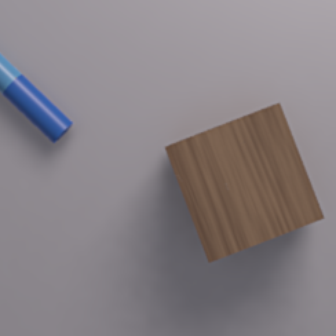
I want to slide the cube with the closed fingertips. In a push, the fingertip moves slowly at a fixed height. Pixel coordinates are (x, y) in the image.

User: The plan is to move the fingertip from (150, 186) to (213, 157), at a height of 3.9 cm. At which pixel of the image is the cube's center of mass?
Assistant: (243, 179)

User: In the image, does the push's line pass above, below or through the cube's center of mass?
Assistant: Above it

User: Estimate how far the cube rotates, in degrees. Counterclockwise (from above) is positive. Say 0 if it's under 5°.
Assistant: -28
